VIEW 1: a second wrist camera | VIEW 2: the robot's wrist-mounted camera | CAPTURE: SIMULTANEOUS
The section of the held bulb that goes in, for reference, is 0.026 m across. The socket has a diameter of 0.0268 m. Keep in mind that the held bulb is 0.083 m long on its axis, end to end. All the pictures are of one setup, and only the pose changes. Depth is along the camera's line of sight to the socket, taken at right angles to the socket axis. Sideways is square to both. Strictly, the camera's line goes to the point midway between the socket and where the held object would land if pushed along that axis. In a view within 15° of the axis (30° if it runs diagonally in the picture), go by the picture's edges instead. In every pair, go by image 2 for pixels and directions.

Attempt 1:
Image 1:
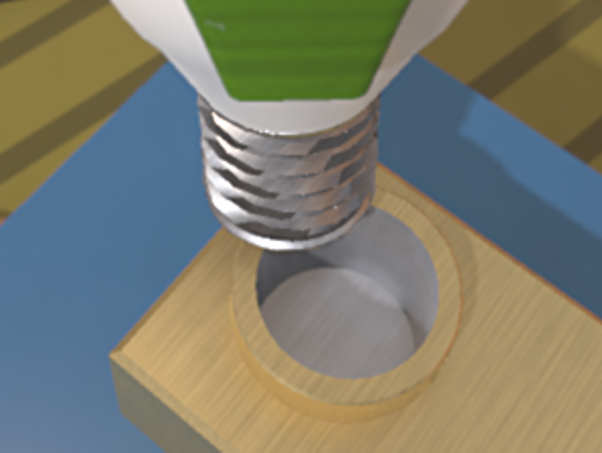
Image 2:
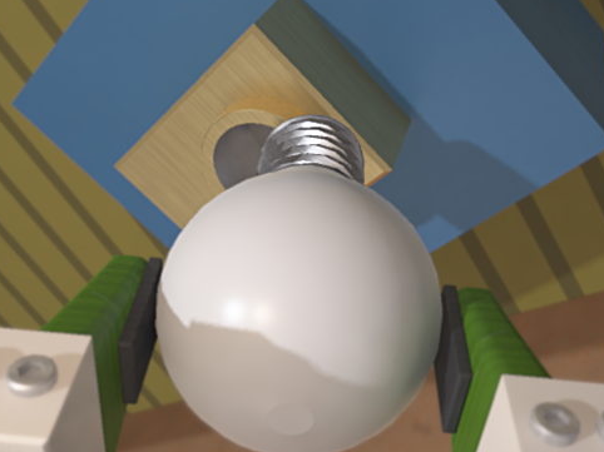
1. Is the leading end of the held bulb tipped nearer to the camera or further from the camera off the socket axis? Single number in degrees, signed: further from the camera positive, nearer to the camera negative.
+8
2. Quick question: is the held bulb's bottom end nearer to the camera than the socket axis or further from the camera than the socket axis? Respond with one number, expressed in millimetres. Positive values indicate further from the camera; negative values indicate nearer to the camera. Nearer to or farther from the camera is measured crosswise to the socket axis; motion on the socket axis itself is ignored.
-13
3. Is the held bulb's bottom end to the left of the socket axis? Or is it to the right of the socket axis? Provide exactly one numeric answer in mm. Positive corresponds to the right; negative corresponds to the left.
+10
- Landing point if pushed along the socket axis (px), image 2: (315, 153)
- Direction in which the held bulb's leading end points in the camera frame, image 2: [0.05, -0.57, 0.82]

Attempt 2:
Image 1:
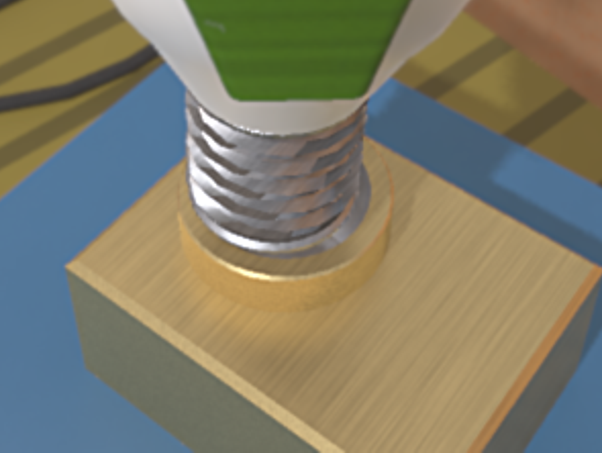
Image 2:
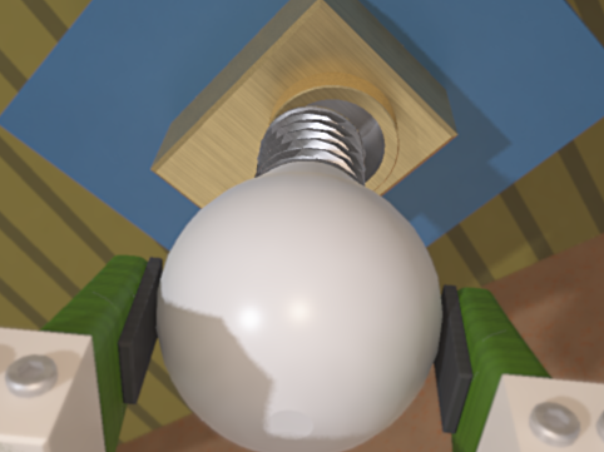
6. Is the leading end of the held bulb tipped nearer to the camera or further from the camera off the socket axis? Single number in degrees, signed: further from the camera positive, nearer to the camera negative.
-3
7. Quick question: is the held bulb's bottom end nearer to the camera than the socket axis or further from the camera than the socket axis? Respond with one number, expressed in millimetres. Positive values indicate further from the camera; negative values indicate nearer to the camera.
-2
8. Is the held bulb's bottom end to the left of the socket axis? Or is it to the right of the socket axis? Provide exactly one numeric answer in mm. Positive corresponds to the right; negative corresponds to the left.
-5
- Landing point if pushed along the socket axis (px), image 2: (313, 138)
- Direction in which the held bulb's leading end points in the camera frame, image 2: [0.05, -0.61, 0.79]

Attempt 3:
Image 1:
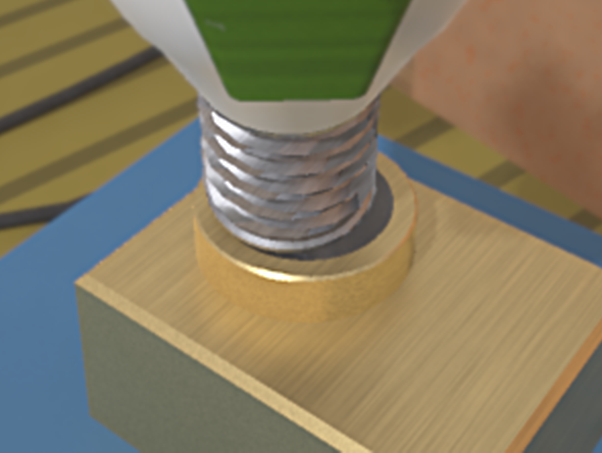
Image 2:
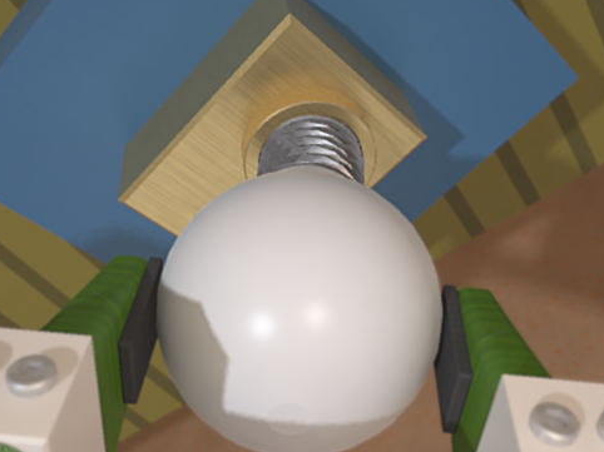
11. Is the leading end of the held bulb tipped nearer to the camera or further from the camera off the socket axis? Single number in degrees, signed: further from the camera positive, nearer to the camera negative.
+4
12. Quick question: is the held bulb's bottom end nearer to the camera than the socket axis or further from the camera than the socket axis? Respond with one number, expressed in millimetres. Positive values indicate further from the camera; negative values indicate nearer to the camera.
-2
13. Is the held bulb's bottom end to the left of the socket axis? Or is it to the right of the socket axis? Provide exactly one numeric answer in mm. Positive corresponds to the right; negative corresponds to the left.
+1
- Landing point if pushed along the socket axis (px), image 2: (311, 154)
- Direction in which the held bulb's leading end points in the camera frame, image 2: [0.05, -0.57, 0.82]

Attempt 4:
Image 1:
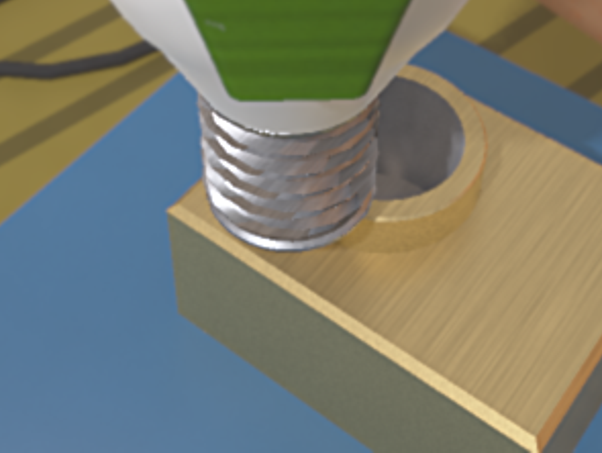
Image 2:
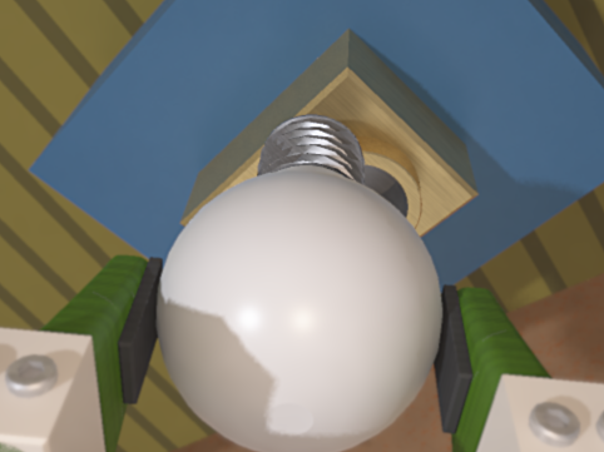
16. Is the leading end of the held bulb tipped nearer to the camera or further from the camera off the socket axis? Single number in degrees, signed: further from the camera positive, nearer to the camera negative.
0
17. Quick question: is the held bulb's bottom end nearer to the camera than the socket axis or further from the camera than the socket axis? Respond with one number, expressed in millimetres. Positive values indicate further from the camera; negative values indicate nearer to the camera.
-16
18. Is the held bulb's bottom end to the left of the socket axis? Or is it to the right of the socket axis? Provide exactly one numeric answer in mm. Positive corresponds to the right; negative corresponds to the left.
-12
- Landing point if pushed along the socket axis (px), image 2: (313, 152)
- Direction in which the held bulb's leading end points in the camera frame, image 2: [0.05, -0.57, 0.82]
